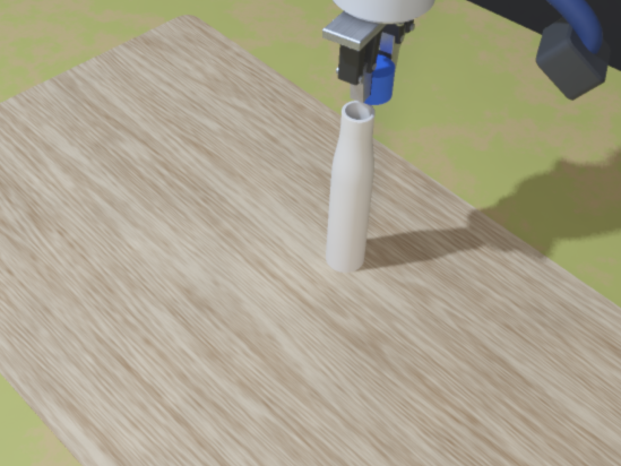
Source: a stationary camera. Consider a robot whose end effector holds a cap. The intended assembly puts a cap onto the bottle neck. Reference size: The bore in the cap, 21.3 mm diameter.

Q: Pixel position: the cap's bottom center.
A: (372, 93)

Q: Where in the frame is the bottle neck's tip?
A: (358, 111)

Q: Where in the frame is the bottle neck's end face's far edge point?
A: (359, 100)

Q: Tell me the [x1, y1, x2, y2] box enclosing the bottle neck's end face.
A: [342, 100, 374, 121]

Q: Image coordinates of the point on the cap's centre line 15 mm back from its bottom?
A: (374, 73)

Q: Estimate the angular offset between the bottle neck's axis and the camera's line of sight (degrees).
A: 50°

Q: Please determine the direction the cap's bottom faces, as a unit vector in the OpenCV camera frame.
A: [-0.05, 0.73, 0.69]

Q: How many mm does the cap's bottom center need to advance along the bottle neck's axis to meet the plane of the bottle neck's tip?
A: 2 mm

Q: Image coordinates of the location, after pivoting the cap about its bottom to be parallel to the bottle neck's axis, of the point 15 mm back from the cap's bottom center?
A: (374, 74)

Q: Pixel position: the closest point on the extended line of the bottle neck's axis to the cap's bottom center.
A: (358, 108)

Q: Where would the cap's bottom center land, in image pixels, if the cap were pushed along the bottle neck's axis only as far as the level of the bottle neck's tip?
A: (372, 96)

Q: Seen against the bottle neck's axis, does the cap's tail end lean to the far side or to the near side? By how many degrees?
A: far side, 3°

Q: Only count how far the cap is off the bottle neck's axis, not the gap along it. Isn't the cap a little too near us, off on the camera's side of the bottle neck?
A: No

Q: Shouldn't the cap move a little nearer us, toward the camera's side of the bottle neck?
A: Yes
